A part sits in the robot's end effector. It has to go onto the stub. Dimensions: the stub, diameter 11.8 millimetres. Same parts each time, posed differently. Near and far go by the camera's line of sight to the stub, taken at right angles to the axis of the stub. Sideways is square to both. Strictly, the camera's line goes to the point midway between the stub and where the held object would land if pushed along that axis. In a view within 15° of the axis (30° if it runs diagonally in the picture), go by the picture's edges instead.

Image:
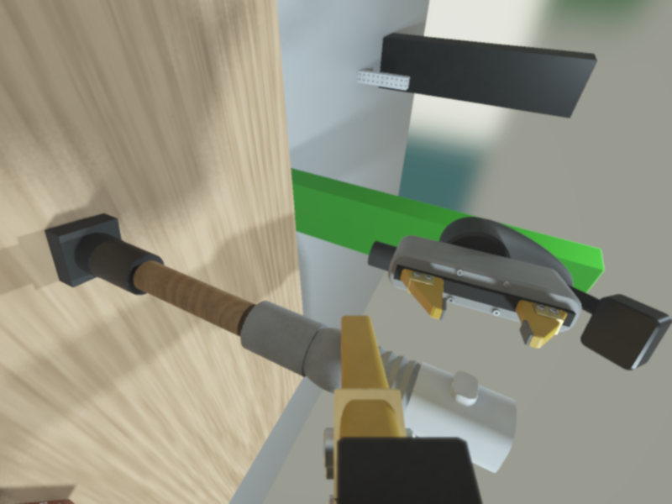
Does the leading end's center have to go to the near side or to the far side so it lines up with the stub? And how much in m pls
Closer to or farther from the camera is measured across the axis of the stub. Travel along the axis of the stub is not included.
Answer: 0.0000 m

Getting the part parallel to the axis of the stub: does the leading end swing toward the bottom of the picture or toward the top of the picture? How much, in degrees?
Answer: 0.0°

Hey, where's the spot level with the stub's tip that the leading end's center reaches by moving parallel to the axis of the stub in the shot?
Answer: [248, 320]

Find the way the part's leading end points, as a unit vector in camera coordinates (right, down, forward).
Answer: [-0.90, -0.30, 0.31]

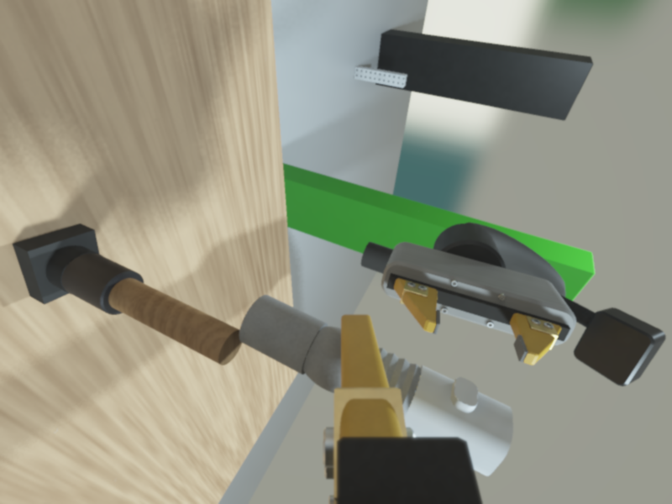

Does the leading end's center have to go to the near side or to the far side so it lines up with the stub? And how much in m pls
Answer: 0.0011 m to the near side

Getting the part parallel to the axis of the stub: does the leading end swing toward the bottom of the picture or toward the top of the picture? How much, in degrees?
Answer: 1.6° down

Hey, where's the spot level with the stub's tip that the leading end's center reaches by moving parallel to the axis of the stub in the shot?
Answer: [250, 316]

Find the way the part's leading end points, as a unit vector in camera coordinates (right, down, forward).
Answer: [-0.89, -0.37, 0.25]

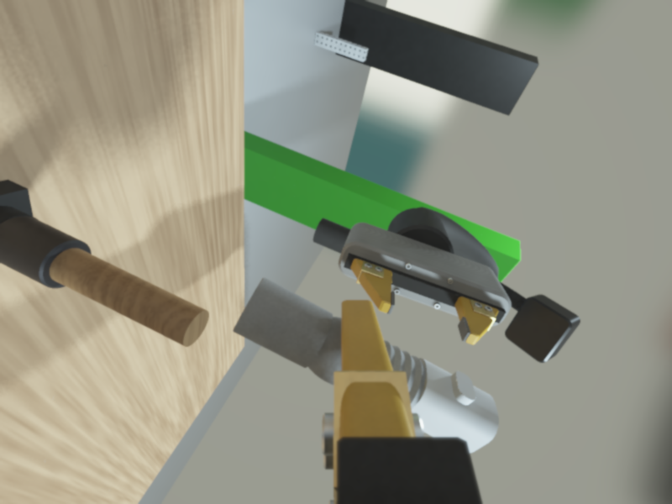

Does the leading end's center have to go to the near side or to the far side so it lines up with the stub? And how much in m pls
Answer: 0.0089 m to the far side

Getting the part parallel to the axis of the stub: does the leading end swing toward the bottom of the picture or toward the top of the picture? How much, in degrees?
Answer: 1.3° down

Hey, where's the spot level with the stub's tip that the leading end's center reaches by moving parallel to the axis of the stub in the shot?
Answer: [208, 284]

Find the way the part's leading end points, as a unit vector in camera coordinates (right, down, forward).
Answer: [-0.86, -0.49, -0.12]

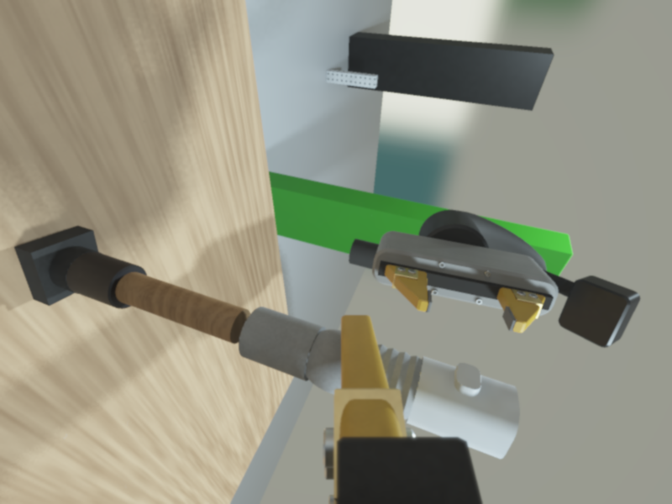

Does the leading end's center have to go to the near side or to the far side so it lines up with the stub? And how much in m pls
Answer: 0.0003 m to the near side

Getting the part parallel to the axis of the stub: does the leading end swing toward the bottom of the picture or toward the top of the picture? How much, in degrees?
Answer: 0.1° down

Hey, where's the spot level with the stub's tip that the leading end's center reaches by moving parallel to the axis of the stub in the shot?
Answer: [241, 327]

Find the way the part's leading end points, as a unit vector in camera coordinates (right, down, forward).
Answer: [-0.93, -0.25, 0.26]

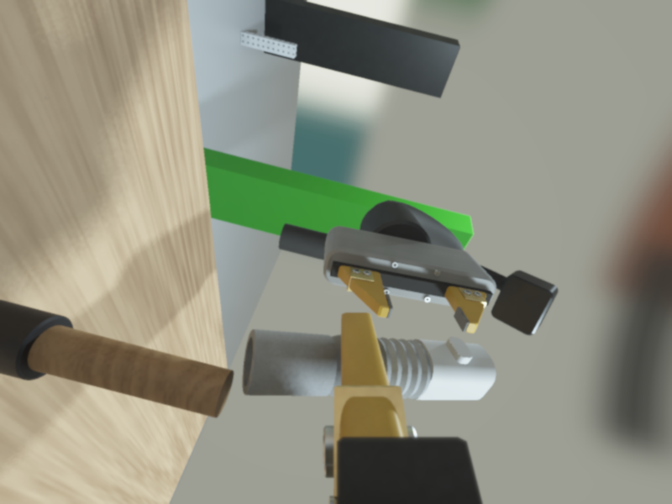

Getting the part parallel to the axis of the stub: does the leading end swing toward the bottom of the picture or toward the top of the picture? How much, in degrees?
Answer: 12.2° up

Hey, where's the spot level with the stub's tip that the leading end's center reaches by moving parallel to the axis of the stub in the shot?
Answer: [236, 358]

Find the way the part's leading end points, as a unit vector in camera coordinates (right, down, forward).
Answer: [-0.92, -0.16, -0.35]

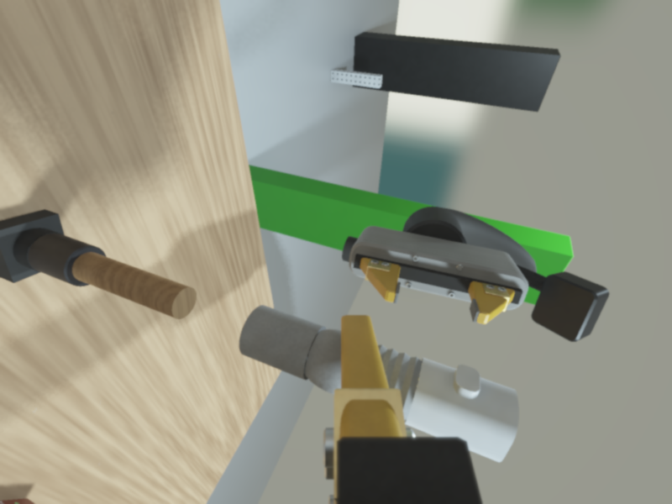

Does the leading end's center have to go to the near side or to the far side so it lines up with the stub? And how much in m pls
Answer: 0.0000 m

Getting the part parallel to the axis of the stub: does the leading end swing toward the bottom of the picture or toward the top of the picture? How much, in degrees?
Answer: 0.0°

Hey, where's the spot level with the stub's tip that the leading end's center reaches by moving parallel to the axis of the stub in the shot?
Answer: [184, 303]

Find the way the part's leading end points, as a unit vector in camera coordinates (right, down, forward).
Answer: [-0.93, -0.26, 0.27]

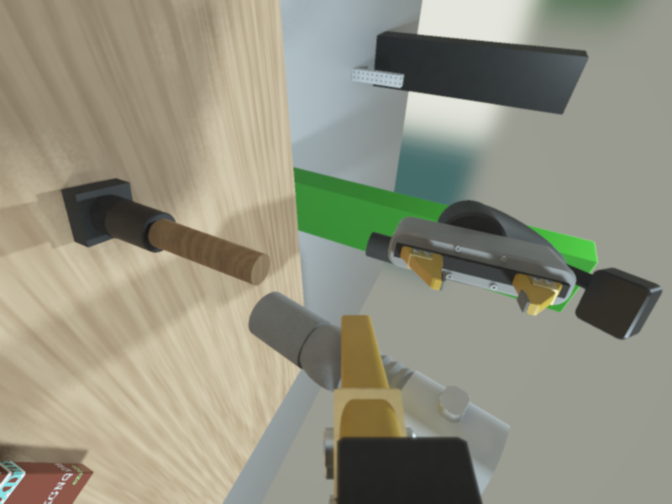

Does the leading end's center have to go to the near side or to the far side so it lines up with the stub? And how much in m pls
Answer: 0.0041 m to the near side

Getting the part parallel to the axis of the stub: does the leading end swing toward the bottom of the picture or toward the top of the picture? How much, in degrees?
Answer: 8.3° down

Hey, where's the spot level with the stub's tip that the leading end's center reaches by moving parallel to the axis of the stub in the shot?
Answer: [251, 306]

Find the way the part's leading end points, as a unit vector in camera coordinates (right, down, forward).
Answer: [-0.80, -0.37, 0.48]

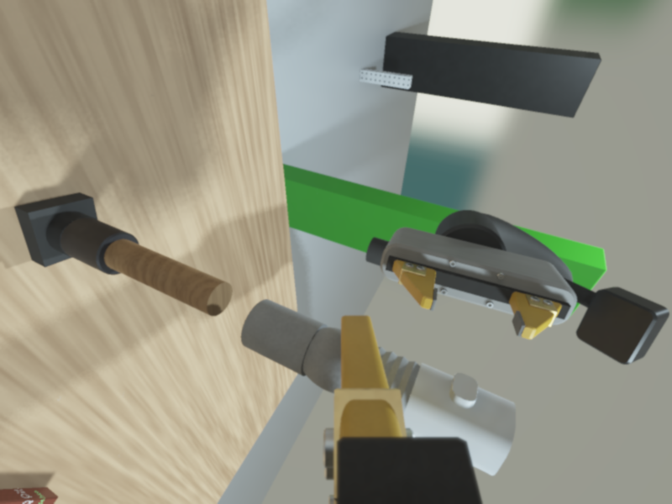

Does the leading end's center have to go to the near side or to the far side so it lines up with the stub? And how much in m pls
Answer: 0.0085 m to the near side

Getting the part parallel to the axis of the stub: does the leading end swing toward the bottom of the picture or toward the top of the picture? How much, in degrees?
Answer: 0.4° down

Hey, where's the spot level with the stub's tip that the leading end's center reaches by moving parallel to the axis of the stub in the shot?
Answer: [230, 310]

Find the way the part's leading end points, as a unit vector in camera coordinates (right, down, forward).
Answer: [-0.89, -0.31, 0.33]
